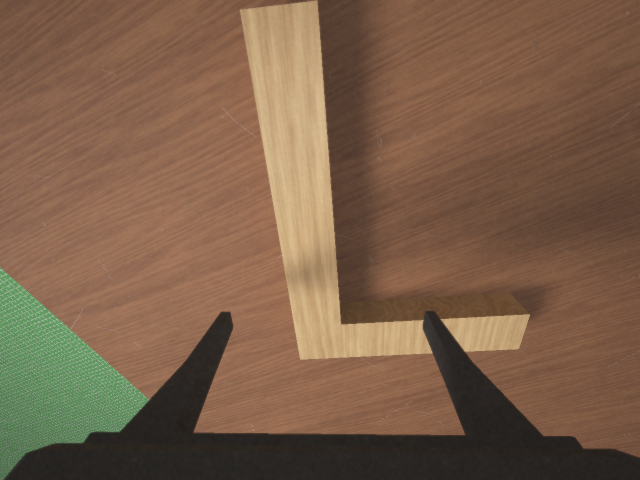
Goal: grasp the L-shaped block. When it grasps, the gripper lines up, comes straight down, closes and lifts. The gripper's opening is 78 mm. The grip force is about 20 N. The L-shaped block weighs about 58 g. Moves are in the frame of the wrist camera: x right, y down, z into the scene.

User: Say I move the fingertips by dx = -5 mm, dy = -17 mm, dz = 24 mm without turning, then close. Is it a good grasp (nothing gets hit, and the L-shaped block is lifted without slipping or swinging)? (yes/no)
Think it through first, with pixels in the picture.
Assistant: Open fingertips: [236, 270] and [394, 269]
Their height above the table: 7 mm
Way in: clear.
The fingers overlap it by 10 mm from their tips.
Width at the pads: 23 mm
Once gripped, the pads press on it head-on.
Weight: about 58 g
Center of mass: [357, 267], 21 mm horizontally from the middle of where it's gripped
The pads can hold that.
Answer: yes
